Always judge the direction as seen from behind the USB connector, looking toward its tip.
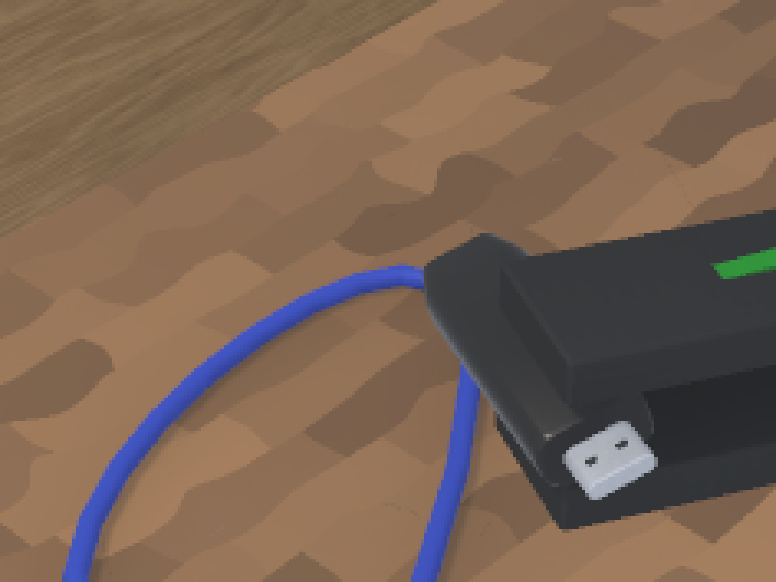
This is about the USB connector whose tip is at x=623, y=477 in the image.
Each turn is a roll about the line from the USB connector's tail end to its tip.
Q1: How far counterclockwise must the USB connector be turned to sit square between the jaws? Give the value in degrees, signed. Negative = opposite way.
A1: 20
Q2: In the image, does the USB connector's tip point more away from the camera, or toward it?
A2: toward
